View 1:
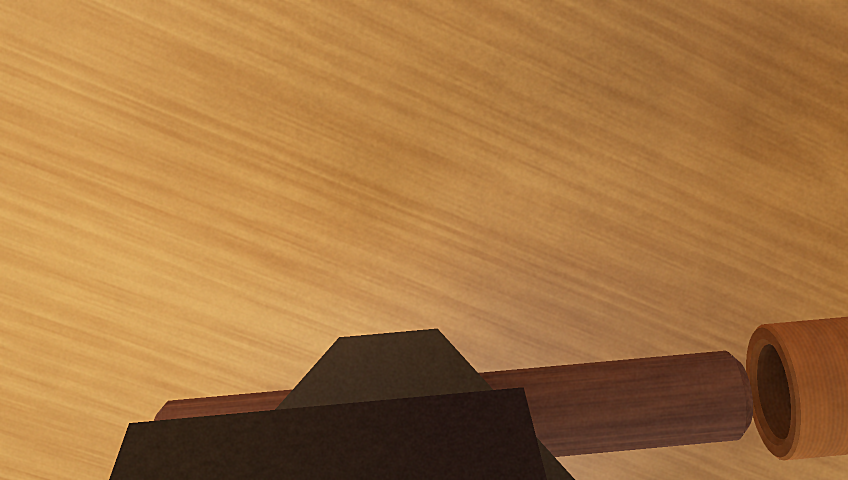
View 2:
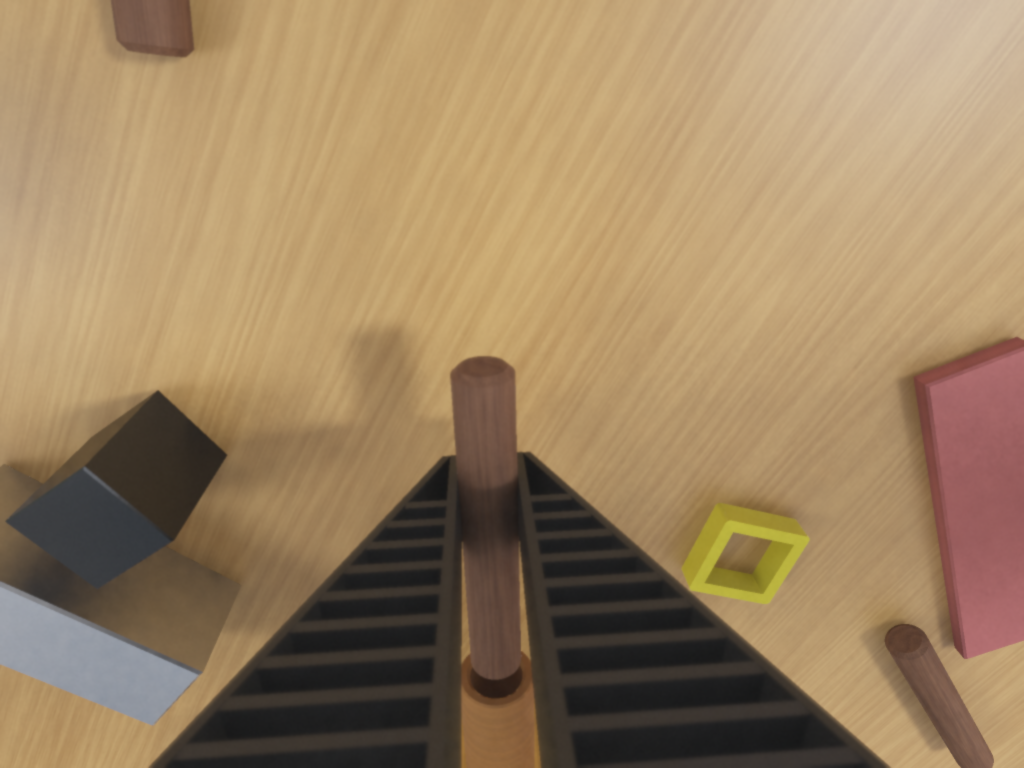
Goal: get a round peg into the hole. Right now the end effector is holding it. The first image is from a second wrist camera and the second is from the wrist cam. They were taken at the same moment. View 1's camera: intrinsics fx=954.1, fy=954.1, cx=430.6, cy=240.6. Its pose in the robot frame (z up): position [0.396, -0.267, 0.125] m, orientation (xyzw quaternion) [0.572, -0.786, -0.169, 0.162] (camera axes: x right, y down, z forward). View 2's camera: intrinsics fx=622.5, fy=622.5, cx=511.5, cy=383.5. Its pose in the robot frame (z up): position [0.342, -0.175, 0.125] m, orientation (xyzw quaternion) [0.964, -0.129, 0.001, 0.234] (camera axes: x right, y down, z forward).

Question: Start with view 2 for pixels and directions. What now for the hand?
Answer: It's lined up and straight, so slide it straight in.
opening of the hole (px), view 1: (769, 391)
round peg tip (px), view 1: (740, 394)
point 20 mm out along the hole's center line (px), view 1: (611, 406)
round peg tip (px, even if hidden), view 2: (496, 661)
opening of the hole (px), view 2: (496, 672)
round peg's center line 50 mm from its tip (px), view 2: (487, 476)
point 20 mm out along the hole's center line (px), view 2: (493, 608)
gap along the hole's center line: 3.7 mm
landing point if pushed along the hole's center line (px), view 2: (496, 673)
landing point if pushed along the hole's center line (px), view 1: (769, 391)
